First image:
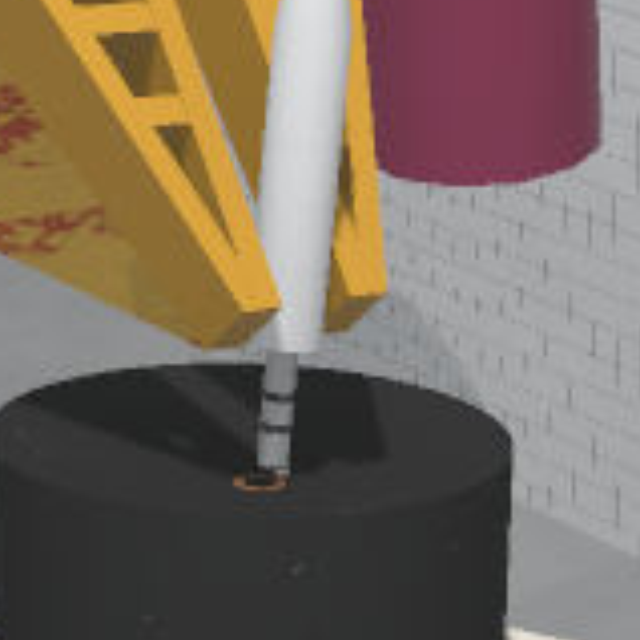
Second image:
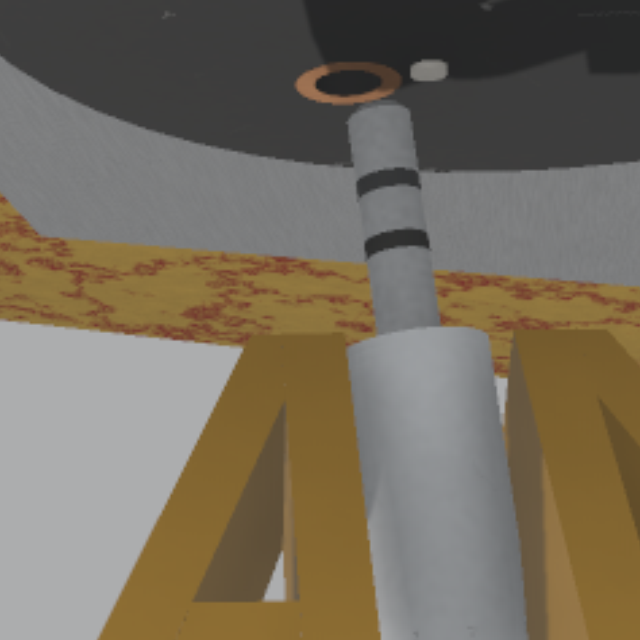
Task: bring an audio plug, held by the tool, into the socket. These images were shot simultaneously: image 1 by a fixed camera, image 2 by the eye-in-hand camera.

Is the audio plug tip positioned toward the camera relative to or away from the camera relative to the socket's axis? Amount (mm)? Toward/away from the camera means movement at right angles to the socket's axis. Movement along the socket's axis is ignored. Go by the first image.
0.9 mm away
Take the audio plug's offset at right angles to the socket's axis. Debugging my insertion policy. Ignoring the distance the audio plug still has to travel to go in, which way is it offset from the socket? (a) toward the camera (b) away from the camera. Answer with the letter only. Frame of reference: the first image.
b
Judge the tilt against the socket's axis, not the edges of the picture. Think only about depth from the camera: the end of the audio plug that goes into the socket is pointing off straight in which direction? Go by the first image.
Toward the camera
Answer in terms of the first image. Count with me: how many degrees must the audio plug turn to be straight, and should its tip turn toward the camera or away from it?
4 degrees, away from the camera.
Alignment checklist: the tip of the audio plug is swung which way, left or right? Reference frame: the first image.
left
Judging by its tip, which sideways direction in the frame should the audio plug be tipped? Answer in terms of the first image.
Right
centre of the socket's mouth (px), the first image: (259, 482)
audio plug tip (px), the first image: (271, 467)
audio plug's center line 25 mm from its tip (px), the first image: (292, 243)
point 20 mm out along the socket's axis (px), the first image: (261, 306)
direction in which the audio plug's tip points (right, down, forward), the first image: [-0.13, 0.92, 0.37]
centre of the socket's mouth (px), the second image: (348, 82)
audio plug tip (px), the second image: (377, 108)
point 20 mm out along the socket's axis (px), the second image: (358, 431)
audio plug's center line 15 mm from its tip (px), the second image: (414, 367)
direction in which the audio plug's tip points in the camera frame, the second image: [-0.11, -0.98, 0.19]
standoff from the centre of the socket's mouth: 1.6 mm
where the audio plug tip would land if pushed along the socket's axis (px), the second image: (376, 82)
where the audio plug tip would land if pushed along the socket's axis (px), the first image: (271, 480)
